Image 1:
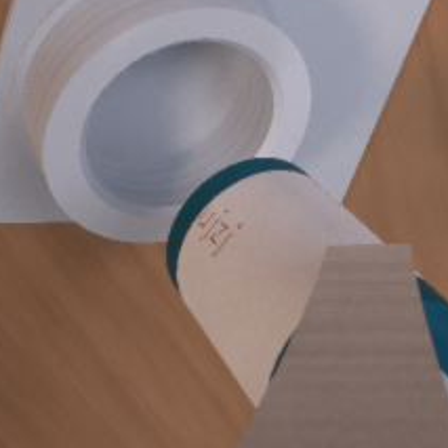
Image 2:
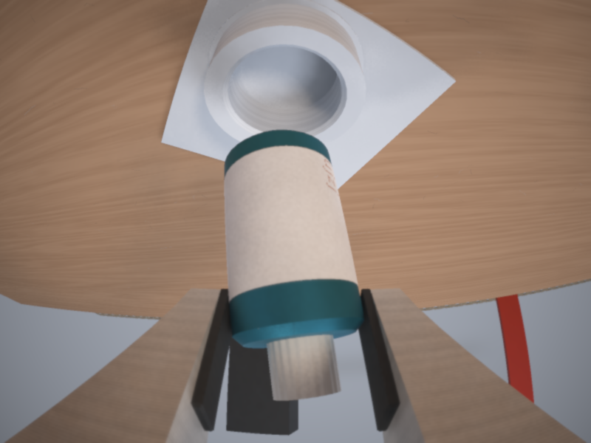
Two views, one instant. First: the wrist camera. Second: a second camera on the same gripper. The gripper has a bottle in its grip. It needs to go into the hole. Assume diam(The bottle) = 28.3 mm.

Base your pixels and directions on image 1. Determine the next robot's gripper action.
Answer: Tilt the bottle's back end 6 degrees left and 6 degrees farther from the camera, pivoting on its leading end. Then guide it straight in.

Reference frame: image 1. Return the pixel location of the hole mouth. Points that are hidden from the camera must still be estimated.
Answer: (188, 131)

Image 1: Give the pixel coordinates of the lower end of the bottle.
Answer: (241, 227)

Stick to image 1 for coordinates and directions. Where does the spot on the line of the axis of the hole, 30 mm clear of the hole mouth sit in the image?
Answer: (248, 226)

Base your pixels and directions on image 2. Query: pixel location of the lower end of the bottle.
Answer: (276, 160)

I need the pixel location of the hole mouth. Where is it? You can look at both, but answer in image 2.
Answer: (284, 98)

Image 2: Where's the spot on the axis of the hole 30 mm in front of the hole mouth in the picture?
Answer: (281, 166)

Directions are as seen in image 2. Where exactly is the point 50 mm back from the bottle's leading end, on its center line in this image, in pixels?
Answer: (301, 353)

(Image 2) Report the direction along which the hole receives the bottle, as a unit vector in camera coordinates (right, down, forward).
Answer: [0.00, -0.86, 0.51]

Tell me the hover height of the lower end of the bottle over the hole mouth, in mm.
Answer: 28.3 mm

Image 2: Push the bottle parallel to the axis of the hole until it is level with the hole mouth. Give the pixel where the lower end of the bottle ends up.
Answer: (280, 96)

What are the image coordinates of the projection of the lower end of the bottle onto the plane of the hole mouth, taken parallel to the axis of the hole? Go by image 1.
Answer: (185, 138)
